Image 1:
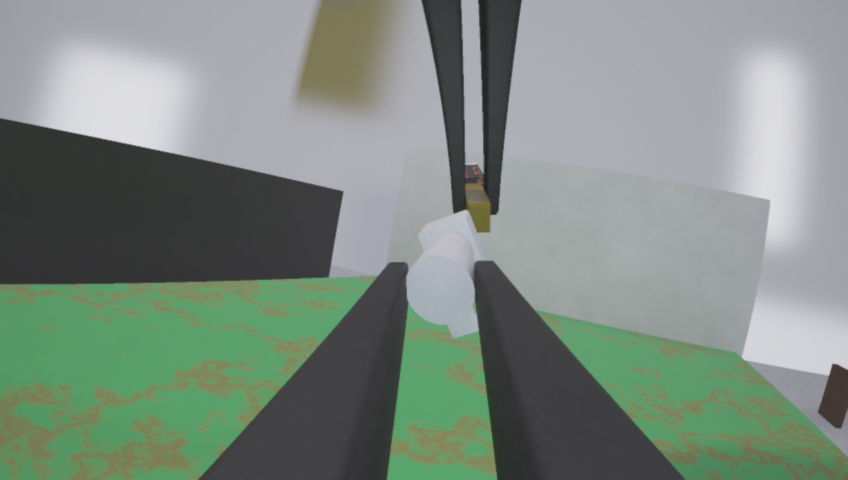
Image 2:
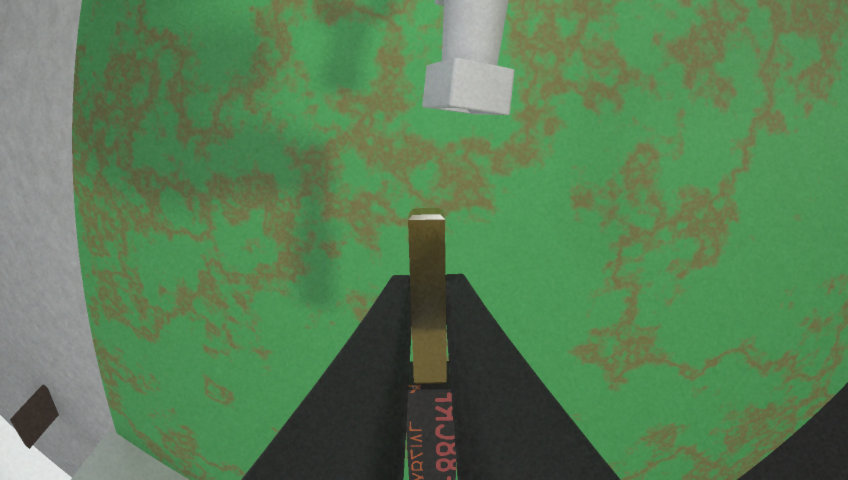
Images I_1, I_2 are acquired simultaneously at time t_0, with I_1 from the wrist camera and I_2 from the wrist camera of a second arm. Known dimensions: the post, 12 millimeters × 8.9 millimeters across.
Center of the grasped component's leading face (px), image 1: (455, 243)
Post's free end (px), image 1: (479, 218)
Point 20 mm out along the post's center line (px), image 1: (484, 232)
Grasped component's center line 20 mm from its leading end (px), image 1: (449, 262)
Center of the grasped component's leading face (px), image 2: (464, 110)
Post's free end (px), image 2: (426, 211)
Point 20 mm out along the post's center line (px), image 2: (424, 131)
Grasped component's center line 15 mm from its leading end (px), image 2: (470, 52)
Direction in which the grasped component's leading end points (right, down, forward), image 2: [-0.11, 0.97, 0.23]
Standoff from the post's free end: 25.2 mm
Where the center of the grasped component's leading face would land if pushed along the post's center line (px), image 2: (465, 209)
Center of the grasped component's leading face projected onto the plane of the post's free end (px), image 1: (453, 224)
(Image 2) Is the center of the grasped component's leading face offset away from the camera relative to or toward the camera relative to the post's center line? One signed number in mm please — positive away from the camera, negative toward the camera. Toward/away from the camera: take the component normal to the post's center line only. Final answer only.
2.4
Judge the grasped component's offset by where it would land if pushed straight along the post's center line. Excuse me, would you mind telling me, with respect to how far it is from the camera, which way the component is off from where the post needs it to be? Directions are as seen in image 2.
Too far from the camera
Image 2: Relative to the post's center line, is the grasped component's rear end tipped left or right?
Right
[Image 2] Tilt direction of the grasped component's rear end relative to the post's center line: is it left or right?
Right
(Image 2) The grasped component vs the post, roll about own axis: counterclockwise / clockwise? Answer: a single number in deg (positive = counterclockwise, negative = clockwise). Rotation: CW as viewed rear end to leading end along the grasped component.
21
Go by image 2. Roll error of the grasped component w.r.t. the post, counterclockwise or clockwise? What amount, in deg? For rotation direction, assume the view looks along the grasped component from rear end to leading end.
Counterclockwise, 21°
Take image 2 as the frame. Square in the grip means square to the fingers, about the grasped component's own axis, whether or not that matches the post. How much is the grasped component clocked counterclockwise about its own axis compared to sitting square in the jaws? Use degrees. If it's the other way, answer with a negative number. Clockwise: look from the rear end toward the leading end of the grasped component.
21
